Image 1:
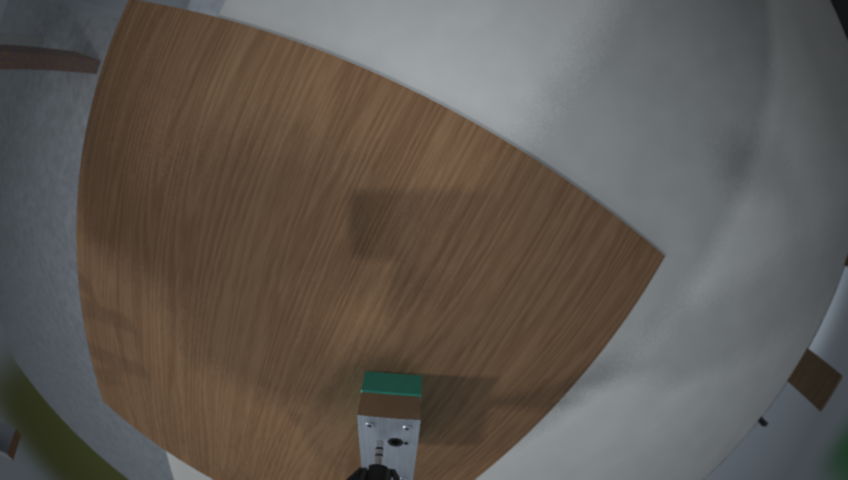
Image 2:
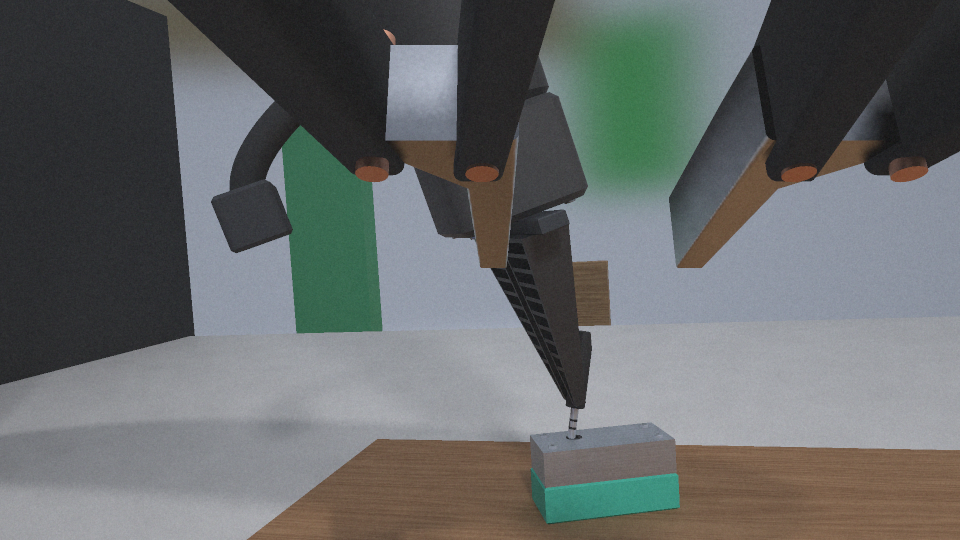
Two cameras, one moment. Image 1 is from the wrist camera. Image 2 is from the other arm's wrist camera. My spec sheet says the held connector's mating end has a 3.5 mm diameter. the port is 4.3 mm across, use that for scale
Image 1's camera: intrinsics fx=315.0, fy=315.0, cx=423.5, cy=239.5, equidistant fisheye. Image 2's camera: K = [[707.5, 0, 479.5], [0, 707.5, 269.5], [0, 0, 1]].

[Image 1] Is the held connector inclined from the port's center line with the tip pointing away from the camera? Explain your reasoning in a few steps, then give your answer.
Tip at [380, 440]
10 mm back along its center line: [378, 459]
If it were straight, that would be at [378, 457]
The difference has a component of 2.1 px away from the camera
At about 1.16 px/mm, that's 2.1 / 1.16 = 1.8 mm
Its rear end leans asin(1.8 / 10) = 10° that way, so its tip points toward the camera
Answer: no
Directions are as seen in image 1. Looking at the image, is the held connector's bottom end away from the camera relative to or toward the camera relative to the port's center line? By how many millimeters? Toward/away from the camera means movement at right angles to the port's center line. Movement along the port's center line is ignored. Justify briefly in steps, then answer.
Image 1: tip at [380, 440], port at [395, 442]
Image 2: tip at [571, 438], port at [573, 437]
Let g be the gap along the axis, d the offset away from image 1's camera, and s the offset to the right in image 1
s ≈ -7.1 mm
In image 1 it looks -0.2 mm out along the axis: 0.81 g + 0.59 d + 0.02 s = -0.2
In image 2 it looks -1.2 mm across the axis (right is positive): 0.98 d - 0.22 s = -1.2
Solving: g = 2.0 mm, d = -2.8 mm
Answer: 2.8 mm toward
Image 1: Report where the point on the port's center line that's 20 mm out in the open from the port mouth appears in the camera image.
[393, 477]
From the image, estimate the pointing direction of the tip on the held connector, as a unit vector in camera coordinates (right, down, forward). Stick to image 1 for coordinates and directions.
[-0.01, -0.46, 0.89]
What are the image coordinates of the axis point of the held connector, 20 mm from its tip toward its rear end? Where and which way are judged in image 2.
[576, 393]
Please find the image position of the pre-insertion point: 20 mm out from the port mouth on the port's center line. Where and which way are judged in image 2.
[571, 393]
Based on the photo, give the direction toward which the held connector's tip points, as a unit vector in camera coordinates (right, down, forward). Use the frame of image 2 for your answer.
[-0.12, 0.99, 0.02]
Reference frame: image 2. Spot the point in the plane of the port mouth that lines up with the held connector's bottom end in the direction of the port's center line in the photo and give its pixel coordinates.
[571, 442]
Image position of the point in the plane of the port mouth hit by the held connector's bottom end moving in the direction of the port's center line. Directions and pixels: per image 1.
[380, 437]
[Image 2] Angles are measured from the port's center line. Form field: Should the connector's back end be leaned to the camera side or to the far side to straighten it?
The back end should be leaned 3° to the camera side.
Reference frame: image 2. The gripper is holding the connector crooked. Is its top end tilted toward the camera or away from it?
away
